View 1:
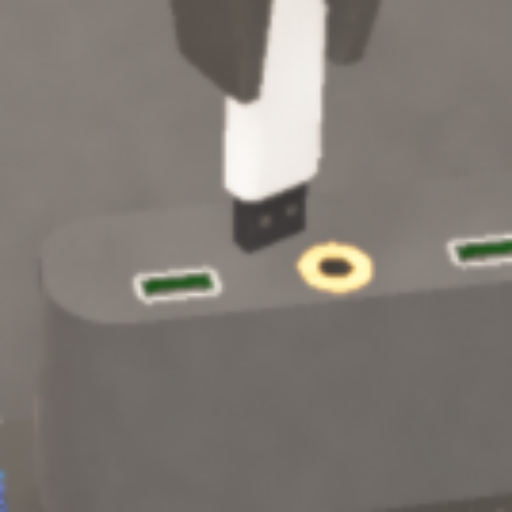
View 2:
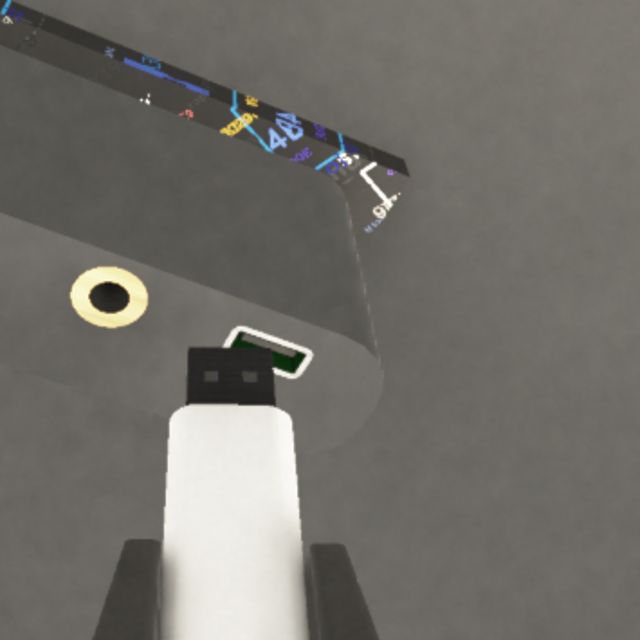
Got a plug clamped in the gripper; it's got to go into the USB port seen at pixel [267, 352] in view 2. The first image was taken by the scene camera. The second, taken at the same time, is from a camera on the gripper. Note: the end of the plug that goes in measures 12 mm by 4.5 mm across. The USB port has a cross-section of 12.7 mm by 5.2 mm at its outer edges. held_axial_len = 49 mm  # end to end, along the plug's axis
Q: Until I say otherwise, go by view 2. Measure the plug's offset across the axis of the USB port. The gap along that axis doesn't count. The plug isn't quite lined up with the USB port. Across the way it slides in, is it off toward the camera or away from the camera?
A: toward
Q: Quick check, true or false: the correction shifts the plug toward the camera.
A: False
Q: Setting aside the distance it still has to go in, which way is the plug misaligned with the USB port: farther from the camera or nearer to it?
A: Nearer
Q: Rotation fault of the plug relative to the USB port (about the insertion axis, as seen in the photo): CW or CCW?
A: CCW
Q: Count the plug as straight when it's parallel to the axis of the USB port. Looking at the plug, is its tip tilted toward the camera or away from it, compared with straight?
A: toward
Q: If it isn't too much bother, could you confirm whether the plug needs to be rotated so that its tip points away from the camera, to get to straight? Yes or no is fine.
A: Yes
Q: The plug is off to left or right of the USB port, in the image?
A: Left
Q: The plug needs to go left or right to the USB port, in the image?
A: Right
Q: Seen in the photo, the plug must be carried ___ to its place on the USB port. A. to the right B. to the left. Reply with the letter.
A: A
